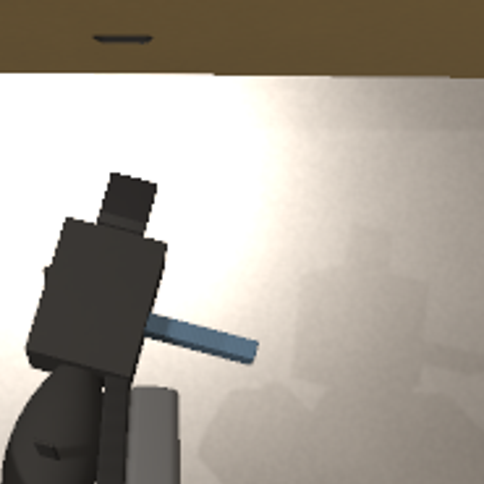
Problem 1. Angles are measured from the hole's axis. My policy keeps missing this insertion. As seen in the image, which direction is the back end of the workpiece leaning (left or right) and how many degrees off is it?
Left, 14 degrees
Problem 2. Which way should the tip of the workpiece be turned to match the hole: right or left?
Left
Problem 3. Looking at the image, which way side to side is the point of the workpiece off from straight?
Right
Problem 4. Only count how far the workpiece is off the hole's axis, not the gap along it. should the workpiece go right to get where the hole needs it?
no
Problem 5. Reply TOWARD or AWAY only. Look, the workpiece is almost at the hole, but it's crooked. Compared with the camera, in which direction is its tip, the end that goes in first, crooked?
AWAY
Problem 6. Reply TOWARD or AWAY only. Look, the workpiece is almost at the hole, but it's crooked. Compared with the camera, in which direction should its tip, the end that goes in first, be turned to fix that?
TOWARD
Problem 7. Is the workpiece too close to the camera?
No.
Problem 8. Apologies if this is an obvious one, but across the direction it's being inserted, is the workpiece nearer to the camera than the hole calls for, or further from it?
further
